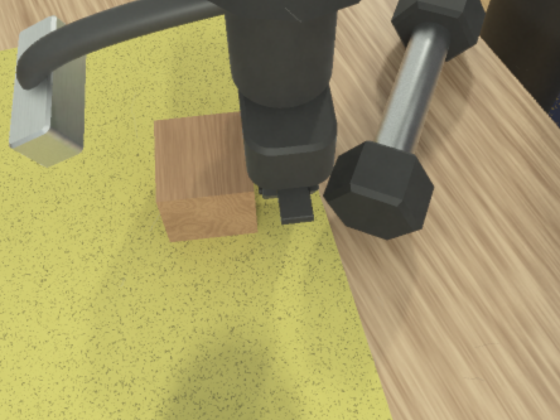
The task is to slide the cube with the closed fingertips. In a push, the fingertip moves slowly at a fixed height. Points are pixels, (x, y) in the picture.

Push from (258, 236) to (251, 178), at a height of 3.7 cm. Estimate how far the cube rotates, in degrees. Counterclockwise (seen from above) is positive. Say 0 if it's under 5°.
31
